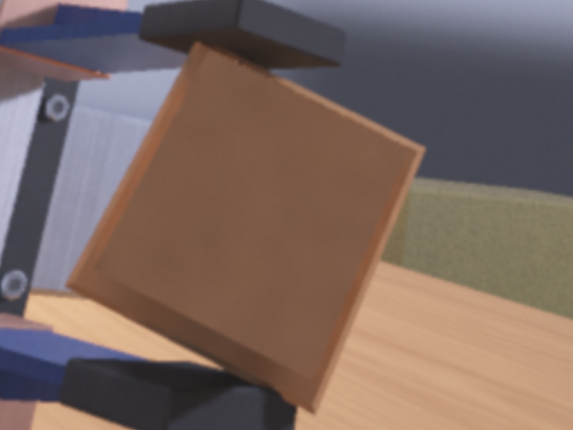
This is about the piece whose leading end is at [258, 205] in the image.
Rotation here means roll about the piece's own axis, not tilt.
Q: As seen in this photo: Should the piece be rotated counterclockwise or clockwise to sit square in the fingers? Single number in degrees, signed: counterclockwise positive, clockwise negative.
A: 18
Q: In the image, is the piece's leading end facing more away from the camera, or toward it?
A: Toward
